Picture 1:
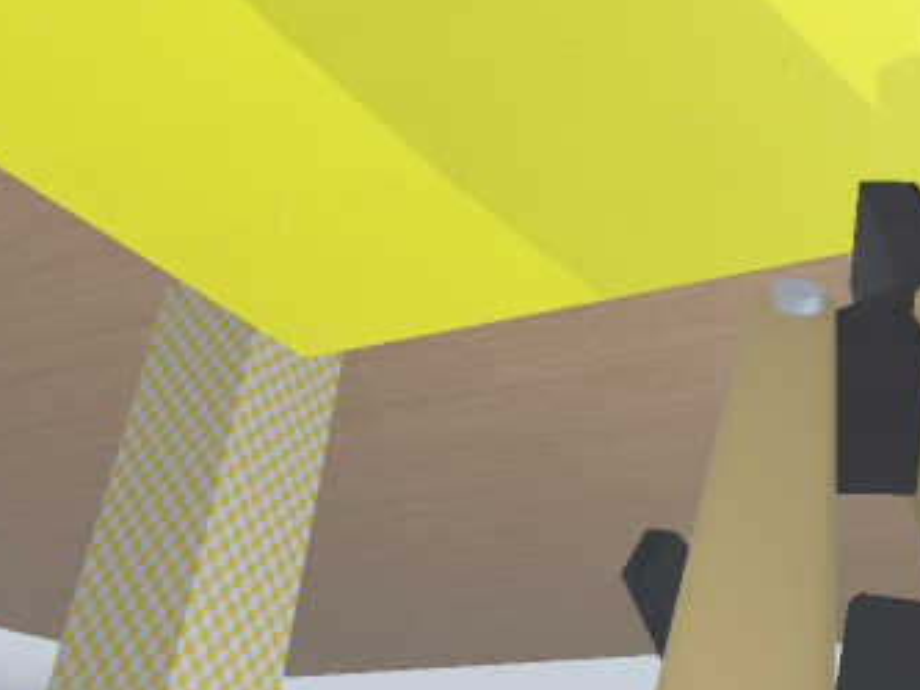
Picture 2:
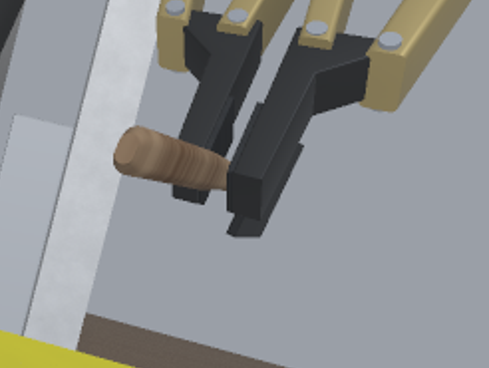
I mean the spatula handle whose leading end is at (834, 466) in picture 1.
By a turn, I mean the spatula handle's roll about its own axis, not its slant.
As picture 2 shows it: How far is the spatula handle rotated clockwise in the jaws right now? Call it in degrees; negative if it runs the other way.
9

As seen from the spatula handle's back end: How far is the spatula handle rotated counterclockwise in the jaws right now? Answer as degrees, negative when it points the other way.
9

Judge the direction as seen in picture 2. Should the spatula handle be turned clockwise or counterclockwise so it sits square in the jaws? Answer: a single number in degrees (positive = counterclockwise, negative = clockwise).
9

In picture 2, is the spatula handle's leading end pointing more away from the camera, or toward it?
Toward
